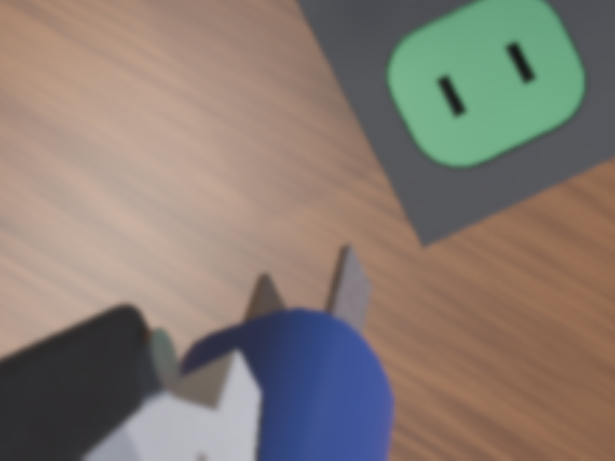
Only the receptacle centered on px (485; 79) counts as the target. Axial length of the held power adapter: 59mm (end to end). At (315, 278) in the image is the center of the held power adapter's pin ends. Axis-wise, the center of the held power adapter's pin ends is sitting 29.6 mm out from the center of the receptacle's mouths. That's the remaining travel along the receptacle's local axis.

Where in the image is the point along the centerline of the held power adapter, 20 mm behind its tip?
(277, 413)

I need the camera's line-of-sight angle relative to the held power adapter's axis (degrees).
41.4°

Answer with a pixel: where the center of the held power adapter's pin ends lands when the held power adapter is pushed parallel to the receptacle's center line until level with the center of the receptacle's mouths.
(325, 152)

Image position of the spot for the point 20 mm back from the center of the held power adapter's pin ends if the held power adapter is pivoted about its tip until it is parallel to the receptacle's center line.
(305, 404)

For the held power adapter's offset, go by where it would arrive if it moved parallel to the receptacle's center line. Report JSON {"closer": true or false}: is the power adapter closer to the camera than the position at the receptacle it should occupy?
{"closer": false}

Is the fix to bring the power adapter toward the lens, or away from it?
Toward the lens, 10.6 mm.

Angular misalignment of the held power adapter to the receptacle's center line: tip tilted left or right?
right

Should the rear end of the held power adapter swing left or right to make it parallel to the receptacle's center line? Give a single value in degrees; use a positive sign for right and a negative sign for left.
9.5

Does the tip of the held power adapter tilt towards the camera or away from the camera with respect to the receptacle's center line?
towards

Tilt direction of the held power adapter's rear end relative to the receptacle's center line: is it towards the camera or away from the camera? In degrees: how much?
away, 3.2°

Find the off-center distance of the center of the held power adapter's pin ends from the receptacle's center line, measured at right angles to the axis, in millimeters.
29.5 mm
